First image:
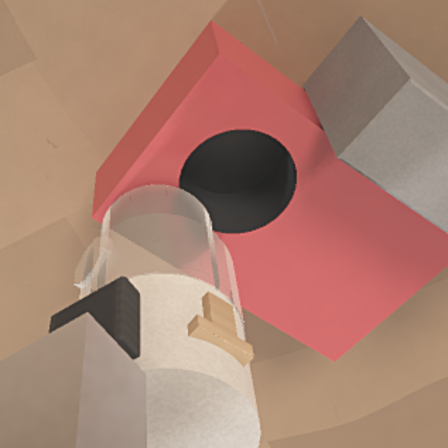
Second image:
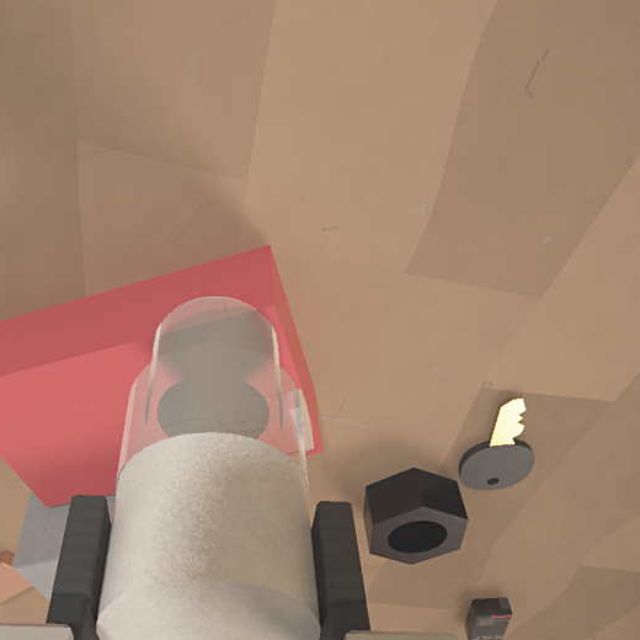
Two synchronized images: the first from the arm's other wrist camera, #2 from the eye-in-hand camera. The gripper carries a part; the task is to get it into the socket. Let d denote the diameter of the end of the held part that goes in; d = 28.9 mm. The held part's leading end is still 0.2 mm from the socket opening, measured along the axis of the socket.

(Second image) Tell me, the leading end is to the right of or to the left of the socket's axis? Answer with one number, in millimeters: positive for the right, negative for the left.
+0.3
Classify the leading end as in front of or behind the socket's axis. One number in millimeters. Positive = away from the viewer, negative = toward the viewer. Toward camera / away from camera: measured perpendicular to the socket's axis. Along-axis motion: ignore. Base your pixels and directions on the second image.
-24.4
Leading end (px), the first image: [156, 230]
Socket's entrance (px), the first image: [237, 184]
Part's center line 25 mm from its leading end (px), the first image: [158, 287]
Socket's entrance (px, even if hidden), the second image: [213, 416]
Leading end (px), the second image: [216, 344]
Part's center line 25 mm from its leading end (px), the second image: [214, 421]
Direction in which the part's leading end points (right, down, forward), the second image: [0.01, -0.74, 0.68]
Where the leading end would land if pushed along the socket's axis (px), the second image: [216, 344]
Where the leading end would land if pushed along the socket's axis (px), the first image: [156, 230]
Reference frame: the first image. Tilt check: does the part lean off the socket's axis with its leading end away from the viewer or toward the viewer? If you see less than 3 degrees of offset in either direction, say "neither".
neither
